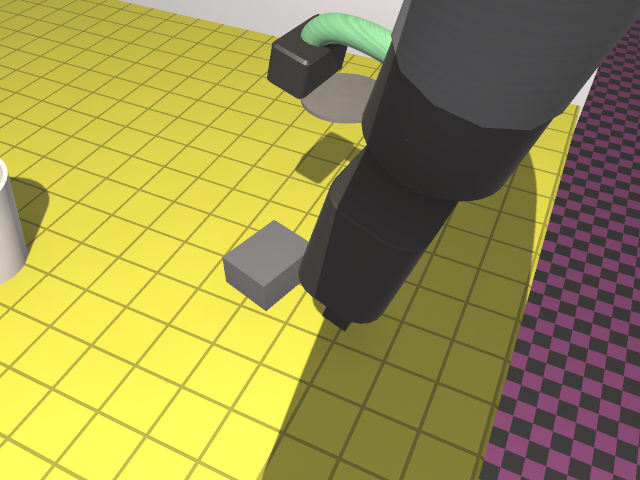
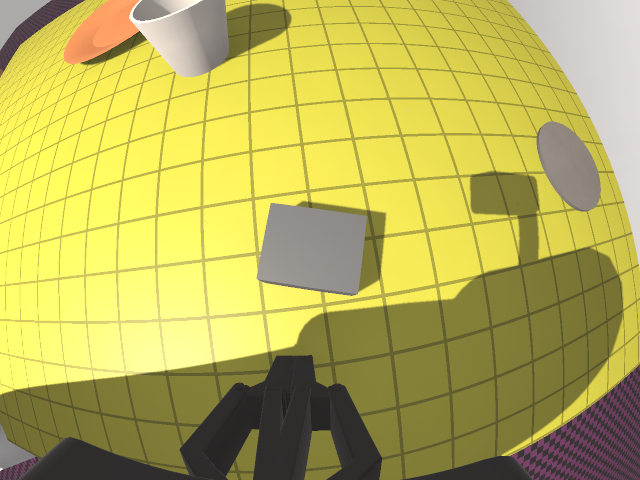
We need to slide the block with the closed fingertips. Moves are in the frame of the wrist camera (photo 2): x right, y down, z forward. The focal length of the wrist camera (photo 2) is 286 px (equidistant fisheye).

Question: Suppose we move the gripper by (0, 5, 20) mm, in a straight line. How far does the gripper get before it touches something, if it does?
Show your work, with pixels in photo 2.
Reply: Path of the gripper's tip: (295, 370) to (297, 363)
Height above the table: 13 mm to -7 mm
After 11 mm, a finger hits the table at (296, 379).
Answer: About 11 mm

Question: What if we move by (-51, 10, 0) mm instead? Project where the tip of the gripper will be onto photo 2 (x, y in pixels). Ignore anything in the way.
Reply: (212, 379)

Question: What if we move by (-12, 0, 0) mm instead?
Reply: (273, 369)

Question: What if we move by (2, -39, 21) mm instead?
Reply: (300, 296)
